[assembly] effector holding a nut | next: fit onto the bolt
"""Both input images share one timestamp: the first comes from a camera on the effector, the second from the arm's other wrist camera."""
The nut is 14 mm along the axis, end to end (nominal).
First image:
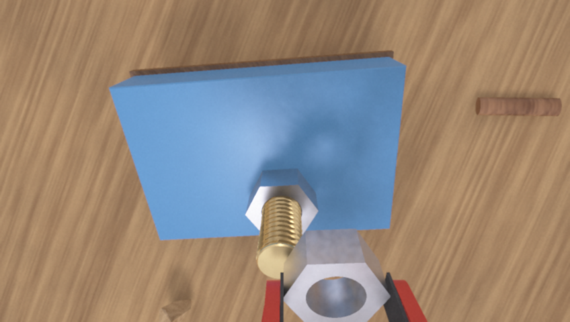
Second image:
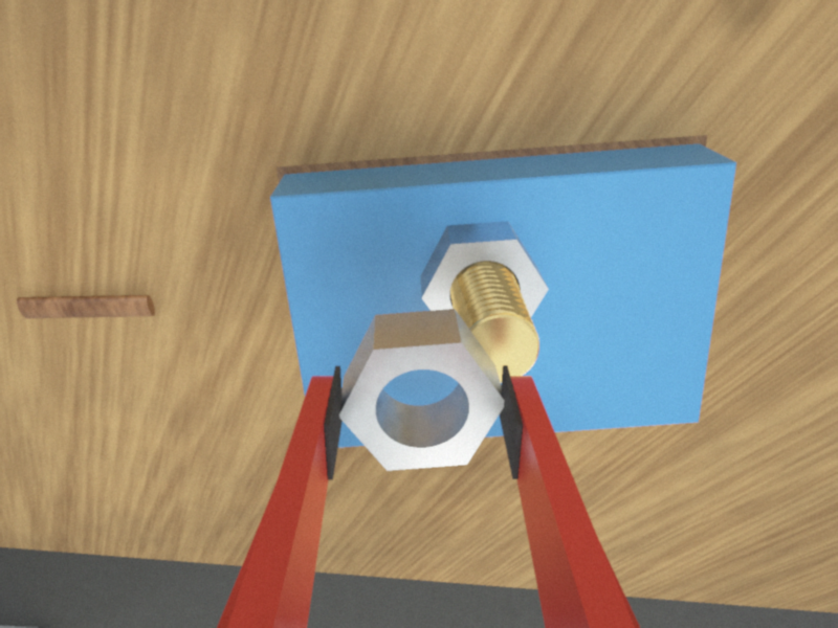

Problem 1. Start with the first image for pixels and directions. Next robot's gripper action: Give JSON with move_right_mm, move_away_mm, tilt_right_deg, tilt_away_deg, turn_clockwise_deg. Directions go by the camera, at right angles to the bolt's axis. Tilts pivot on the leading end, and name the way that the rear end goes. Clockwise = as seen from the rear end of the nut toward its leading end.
{"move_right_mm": -16.2, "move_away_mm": 1.9, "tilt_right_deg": 1, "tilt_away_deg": 0, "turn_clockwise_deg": 0}
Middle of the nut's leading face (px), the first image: [330, 261]
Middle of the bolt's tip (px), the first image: [279, 262]
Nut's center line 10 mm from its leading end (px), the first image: [334, 287]
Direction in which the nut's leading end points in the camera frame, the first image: [0.03, -0.45, 0.89]
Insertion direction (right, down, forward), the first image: [0.01, -0.45, 0.89]
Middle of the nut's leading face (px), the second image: [419, 370]
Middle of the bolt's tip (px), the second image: [500, 350]
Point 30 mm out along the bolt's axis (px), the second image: [527, 445]
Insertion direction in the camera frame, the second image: [-0.02, -0.44, 0.90]
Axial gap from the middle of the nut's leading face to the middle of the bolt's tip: 2.1 mm
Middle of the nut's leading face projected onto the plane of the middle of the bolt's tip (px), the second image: [419, 364]
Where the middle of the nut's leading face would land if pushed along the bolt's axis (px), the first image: [329, 256]

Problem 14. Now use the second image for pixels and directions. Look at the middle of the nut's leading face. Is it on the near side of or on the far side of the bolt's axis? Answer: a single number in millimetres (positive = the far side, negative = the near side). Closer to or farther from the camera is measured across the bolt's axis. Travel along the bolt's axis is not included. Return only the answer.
0.3
